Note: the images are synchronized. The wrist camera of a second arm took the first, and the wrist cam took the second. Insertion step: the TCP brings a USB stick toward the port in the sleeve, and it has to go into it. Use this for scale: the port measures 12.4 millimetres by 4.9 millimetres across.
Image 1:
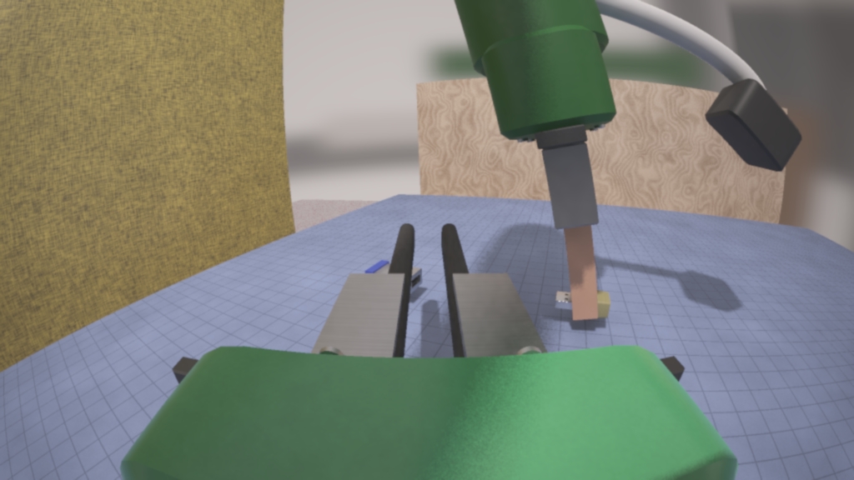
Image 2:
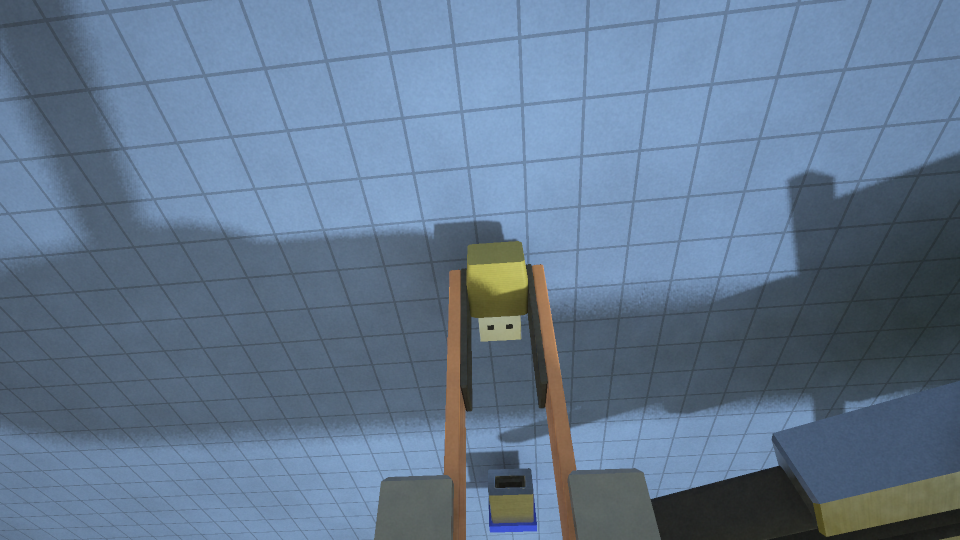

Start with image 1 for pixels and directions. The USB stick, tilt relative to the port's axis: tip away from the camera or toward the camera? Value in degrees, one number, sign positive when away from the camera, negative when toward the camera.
0

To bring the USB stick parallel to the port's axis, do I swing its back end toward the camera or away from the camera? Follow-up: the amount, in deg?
0°

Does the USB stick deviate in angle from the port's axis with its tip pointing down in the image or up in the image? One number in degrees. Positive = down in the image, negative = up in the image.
0

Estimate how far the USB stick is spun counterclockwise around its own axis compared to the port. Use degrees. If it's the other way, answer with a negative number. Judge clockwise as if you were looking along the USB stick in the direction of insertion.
0
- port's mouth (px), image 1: [415, 280]
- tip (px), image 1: [555, 299]
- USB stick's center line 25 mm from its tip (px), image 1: [599, 304]
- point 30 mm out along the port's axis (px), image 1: [462, 287]
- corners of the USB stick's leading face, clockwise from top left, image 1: [557, 291], [555, 300], [554, 307], [556, 298]
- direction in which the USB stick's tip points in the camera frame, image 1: [-0.92, -0.09, 0.39]
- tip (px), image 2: [500, 335]
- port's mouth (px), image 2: [510, 481]
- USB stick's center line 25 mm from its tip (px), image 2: [496, 267]
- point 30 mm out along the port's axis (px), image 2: [507, 440]
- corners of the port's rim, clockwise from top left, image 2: [494, 476], [524, 475], [525, 487], [495, 488]
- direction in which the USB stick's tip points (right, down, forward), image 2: [0.09, 0.81, 0.58]
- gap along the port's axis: 85 mm
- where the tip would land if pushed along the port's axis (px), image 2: [510, 481]
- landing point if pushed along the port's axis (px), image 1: [415, 280]

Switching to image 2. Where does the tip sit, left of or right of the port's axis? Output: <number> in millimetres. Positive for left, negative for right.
0

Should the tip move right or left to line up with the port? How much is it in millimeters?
0 mm
